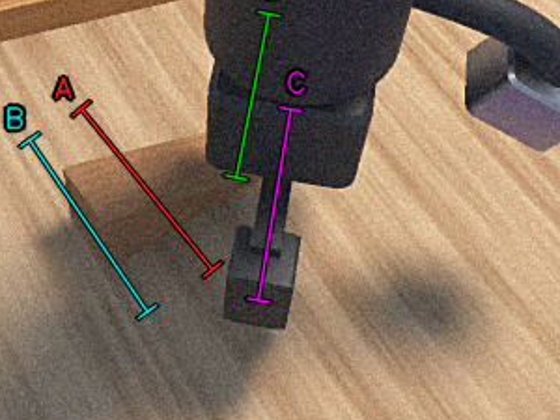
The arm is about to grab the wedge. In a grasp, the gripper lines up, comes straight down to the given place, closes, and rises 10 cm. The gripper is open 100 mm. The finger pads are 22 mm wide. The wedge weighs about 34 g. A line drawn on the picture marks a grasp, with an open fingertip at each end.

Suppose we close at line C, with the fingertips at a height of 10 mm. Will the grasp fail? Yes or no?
Yes
